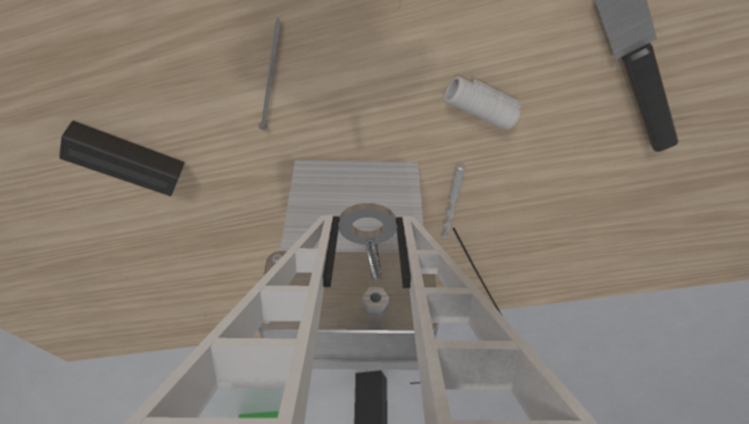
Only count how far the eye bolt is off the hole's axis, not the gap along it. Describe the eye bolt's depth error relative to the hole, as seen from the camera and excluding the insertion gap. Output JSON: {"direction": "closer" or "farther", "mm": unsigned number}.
{"direction": "farther", "mm": 5.6}
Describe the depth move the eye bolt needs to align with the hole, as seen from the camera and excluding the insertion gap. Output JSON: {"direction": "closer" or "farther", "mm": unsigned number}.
{"direction": "closer", "mm": 5.6}
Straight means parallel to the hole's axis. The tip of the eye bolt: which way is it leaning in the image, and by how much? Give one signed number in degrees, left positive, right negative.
-7°
